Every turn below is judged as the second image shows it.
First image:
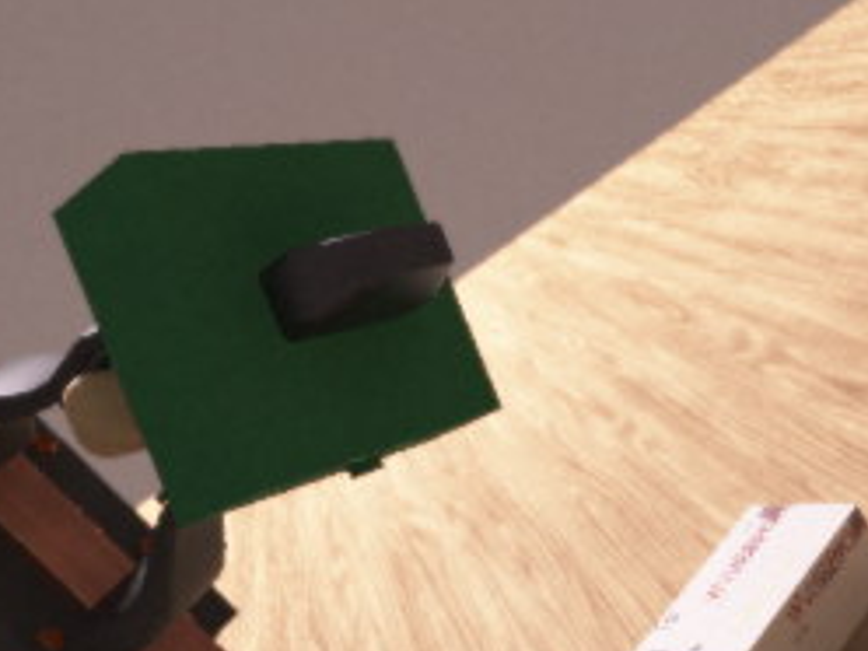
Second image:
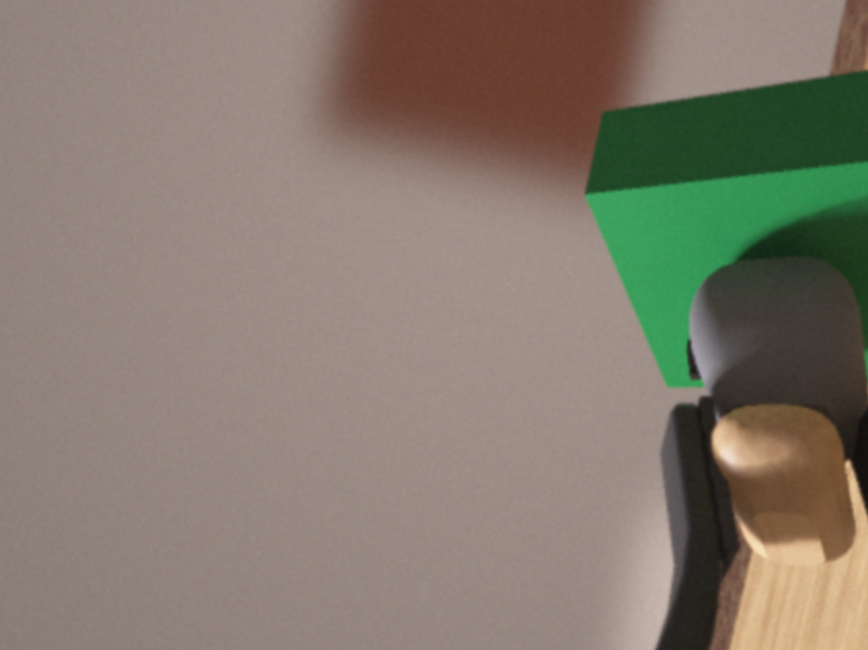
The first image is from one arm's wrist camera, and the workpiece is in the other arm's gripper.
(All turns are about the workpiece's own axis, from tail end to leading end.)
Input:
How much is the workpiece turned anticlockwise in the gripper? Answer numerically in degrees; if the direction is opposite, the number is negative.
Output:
19.9
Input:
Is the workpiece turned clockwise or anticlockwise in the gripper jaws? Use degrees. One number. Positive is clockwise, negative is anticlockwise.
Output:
-19.9
